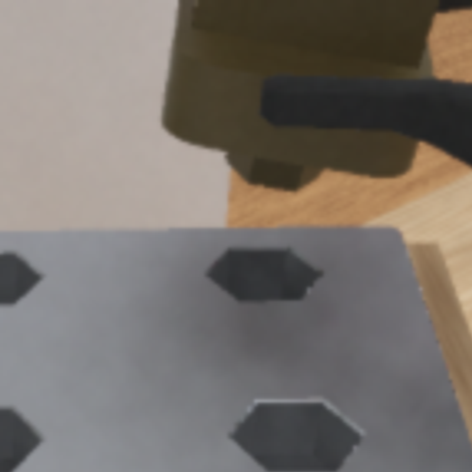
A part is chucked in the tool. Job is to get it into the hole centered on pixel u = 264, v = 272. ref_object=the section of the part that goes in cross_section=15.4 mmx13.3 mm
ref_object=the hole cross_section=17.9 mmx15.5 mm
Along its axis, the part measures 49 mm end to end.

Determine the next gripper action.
Tilt the part's back end 8 degrees left, pivoting on its tip. Turn it 7 degrees counterclockwise, as seen from its back end. Move the part 1.50 cm toward the camera. Then slide it straight in.
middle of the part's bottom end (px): (272, 170)
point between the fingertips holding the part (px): (262, 38)
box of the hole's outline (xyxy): [209, 246, 319, 300]
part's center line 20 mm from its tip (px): (305, 32)
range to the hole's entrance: 22.2 cm
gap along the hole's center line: 0.87 cm
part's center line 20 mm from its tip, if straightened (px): (286, 32)
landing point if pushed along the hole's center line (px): (266, 224)
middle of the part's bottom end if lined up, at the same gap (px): (270, 217)
